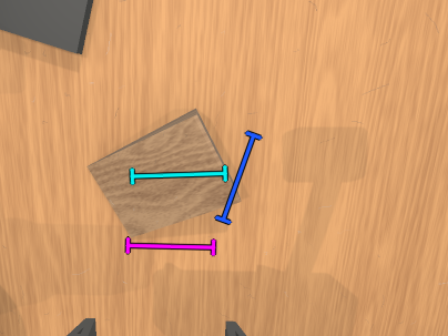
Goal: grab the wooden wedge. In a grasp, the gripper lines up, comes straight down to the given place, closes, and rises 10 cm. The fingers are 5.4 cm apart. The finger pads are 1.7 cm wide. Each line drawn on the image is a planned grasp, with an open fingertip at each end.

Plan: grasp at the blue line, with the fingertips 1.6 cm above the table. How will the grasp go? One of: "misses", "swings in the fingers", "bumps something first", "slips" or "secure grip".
slips
